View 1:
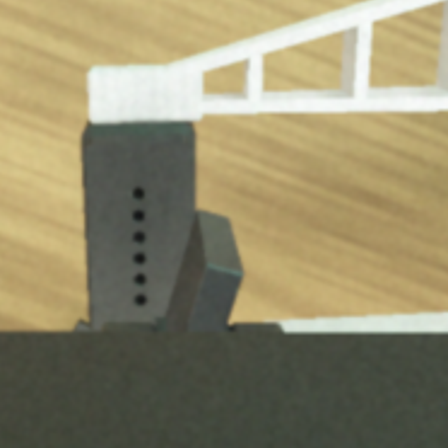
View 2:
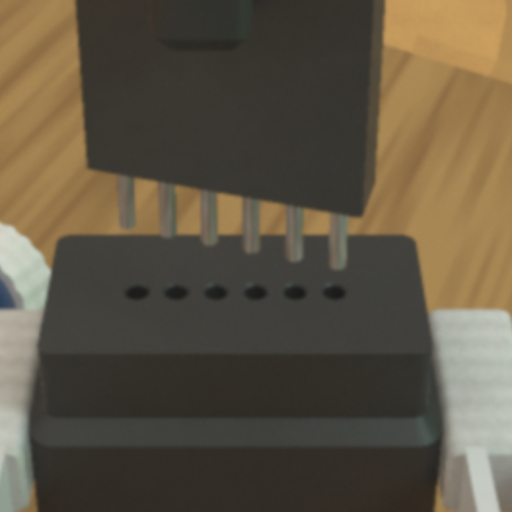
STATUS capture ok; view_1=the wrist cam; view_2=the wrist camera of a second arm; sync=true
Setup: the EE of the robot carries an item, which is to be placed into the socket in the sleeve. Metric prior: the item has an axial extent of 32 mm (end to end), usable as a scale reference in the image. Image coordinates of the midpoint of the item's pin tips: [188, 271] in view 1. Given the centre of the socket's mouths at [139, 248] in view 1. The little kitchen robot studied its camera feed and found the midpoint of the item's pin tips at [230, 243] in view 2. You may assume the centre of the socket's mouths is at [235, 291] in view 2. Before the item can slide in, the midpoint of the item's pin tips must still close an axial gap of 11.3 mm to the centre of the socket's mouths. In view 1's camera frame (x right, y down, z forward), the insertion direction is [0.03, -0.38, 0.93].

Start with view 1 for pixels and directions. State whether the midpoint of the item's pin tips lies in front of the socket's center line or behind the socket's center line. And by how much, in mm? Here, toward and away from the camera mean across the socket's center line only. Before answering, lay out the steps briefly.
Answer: View 1: tip at [188, 271], socket at [139, 248]
View 2: tip at [230, 243], socket at [235, 291]
Let g be the gap along the axis, d the offset away from view 1's camera, and s the offset to the right in view 1
s ≈ 7.6 mm
In view 1 it looks 2.9 mm out along the axis: 0.29 g + 0.95 d - 0.09 s = 2.9
In view 2 it looks 3.7 mm out along the axis: 0.76 g - 0.65 s = 3.7
Solving: g = 11.4 mm, d = 0.3 mm
Answer: behind, 0.3 mm
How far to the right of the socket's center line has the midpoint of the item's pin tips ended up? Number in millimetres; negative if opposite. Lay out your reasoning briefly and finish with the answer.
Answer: Tip at [188, 271], socket at [139, 248]
Gap along the axis ≈ 11.3 mm
Pushed straight in, it lands at [186, 249]
Its miss has a component of 47.4 px to the right
Scale that way ≈ 6.26 px/mm
Offset = 47.4 / 6.26 = 7.6 mm
Answer: 7.6
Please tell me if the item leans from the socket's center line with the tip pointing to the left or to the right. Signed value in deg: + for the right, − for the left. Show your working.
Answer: Tip at [188, 271]
20 mm back along its center line: [193, 320]
If it were straight, that would be at [193, 320]
The difference has a component of 0.0 px to the left
At about 7.83 px/mm, that's 0.0 / 7.83 = 0.0 mm
Its rear end leans asin(0.0 / 20) = 0° that way
Answer: 0
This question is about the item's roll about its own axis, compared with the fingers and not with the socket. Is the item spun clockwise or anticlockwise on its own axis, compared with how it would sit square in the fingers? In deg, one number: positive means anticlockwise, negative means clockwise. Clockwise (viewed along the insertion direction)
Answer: -16
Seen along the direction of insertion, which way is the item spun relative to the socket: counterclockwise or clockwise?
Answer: It's spun clockwise.
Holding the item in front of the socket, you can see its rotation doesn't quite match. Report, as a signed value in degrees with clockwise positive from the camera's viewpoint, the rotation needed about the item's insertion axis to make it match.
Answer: -17 degrees
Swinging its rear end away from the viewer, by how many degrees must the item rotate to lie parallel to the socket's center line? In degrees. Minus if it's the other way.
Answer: 0
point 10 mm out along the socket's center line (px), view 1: [138, 267]
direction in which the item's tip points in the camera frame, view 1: [0.03, -0.38, 0.93]
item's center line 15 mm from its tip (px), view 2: [229, 84]
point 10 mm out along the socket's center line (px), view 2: [235, 199]
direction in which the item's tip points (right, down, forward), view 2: [0.00, 0.86, 0.51]
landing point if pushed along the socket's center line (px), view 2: [231, 350]
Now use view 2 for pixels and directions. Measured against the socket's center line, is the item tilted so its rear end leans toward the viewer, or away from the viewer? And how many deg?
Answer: 0 degrees
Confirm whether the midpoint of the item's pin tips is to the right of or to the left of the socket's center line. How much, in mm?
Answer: left, 0.4 mm
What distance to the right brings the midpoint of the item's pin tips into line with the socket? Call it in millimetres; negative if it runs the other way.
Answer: 0.4
